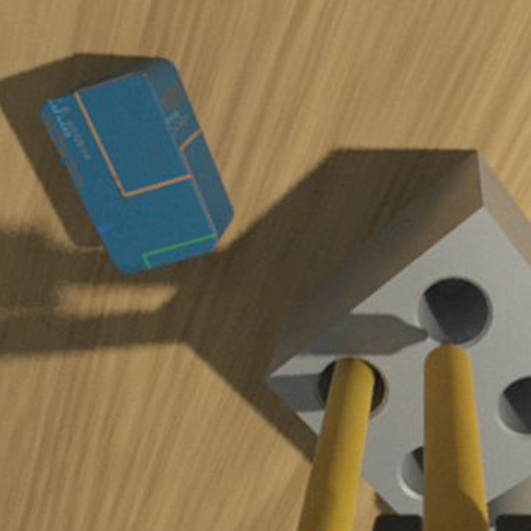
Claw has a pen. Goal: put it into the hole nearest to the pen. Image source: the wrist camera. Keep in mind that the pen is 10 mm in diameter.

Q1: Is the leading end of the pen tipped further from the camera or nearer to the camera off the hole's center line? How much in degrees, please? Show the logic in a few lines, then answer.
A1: Leading end at (445, 341)
50 mm back along its center line: (451, 452)
If it were straight, that would be at (445, 464)
The difference has a component of 11.8 px nearer to the camera
At about 4.8 px/mm, that's 11.8 / 4.8 = 2.5 mm
Its rear end leans asin(2.5 / 50) = 3° that way, so its leading end points further from the camera
So: further, 3°
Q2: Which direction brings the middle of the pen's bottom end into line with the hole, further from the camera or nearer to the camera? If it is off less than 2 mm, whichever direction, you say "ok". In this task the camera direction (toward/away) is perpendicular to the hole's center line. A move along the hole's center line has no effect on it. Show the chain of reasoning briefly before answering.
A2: Leading end at (445, 341), hole at (452, 314)
Gap along the axis ≈ 3.3 mm
Pushed straight in, it lands at (446, 334)
Its miss has a component of 20.6 px further from the camera
Scale that way ≈ 4.16 px/mm
Offset = 20.6 / 4.16 = 5.0 mm
So: nearer
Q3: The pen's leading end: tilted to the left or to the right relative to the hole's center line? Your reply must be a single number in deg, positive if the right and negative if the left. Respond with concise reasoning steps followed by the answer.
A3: Leading end at (445, 341)
50 mm back along its center line: (451, 452)
If it were straight, that would be at (445, 464)
The difference has a component of 6.5 px to the right
At about 5.71 px/mm, that's 6.5 / 5.71 = 1.1 mm
Its rear end leans asin(1.1 / 50) = 1° that way, so its leading end points to the left
So: -1
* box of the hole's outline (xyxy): [416, 279, 488, 347]
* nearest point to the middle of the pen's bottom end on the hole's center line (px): (452, 320)
